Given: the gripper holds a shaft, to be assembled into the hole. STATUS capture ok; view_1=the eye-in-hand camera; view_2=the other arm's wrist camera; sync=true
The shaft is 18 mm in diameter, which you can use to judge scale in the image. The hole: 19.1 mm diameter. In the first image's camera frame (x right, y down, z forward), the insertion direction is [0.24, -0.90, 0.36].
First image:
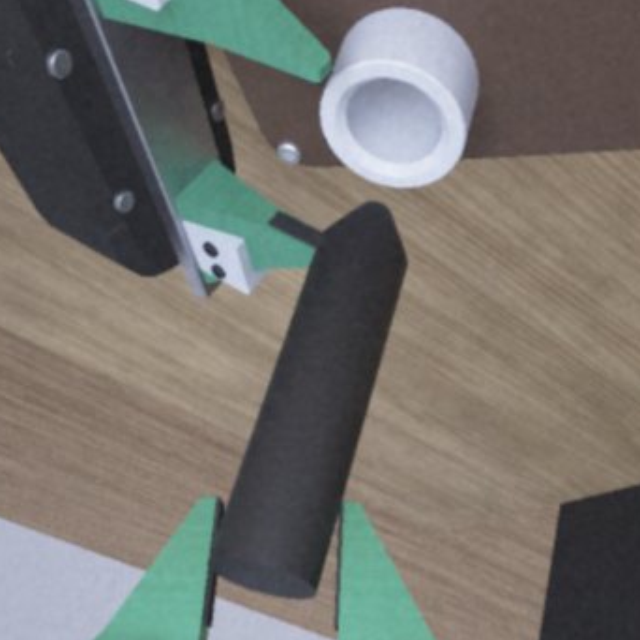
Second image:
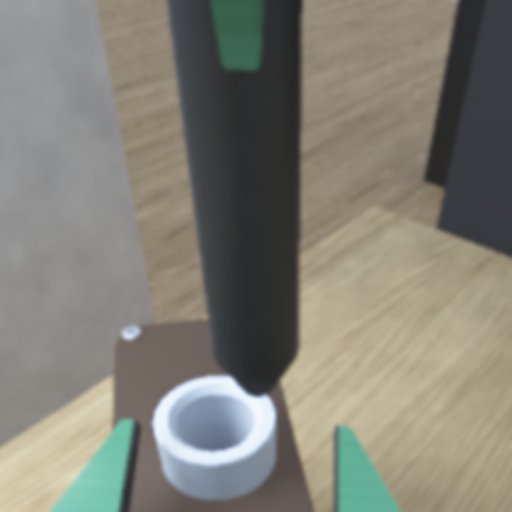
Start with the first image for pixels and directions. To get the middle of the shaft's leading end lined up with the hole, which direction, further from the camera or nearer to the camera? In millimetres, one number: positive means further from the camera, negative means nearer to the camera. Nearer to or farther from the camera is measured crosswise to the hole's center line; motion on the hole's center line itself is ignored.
-10.3
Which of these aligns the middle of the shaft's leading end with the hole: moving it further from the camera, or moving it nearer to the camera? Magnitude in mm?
Nearer, 10.3 mm
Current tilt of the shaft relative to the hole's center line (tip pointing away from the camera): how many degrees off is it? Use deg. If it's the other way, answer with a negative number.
1
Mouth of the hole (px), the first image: (391, 130)
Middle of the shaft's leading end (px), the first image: (375, 214)
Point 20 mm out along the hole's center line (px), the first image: (366, 209)
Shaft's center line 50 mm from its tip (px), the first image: (308, 429)
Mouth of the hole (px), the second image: (215, 416)
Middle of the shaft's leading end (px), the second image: (258, 386)
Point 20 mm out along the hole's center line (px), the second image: (208, 351)
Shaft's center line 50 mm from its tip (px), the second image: (244, 157)
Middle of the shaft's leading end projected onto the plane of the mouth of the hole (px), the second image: (259, 421)
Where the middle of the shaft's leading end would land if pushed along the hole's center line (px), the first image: (388, 172)
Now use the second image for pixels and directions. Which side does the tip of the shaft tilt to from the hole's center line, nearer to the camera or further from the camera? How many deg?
0°
